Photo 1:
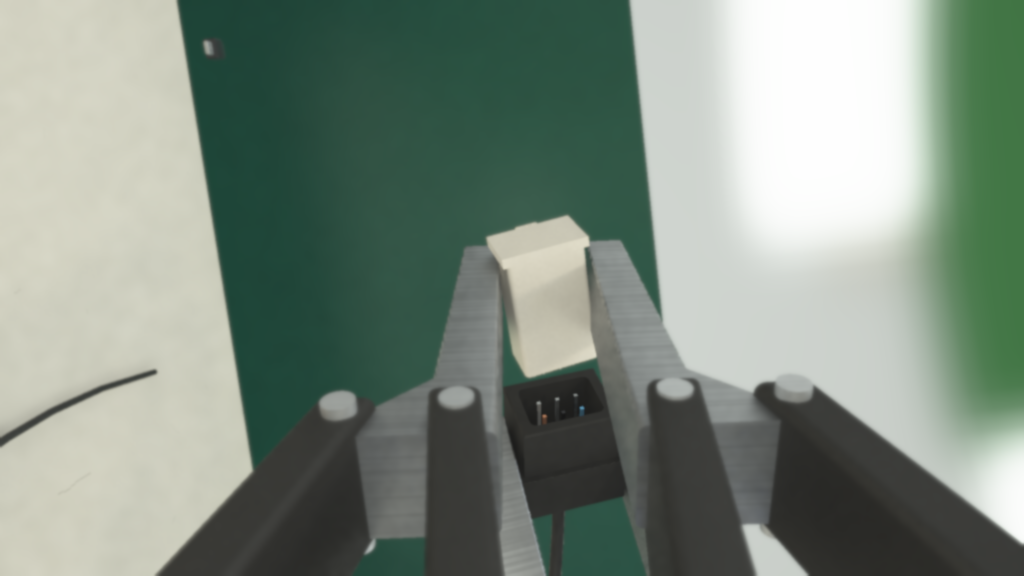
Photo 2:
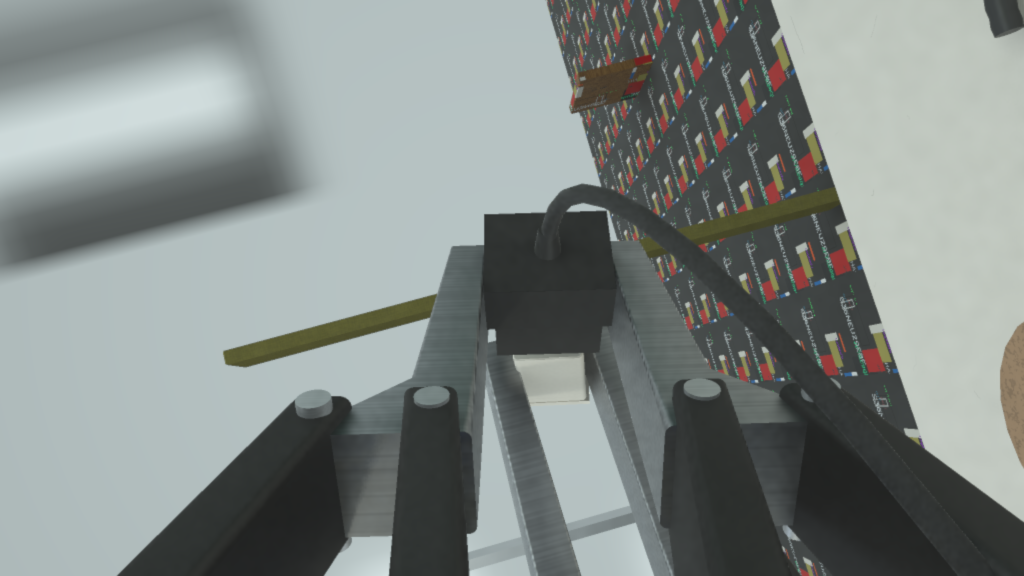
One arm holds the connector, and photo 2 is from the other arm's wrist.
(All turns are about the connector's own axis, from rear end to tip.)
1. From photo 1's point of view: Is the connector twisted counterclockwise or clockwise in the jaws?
Counterclockwise
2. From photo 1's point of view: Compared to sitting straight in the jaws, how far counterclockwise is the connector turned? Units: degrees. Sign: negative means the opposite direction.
15.7
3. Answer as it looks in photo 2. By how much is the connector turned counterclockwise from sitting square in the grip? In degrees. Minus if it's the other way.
-15.7
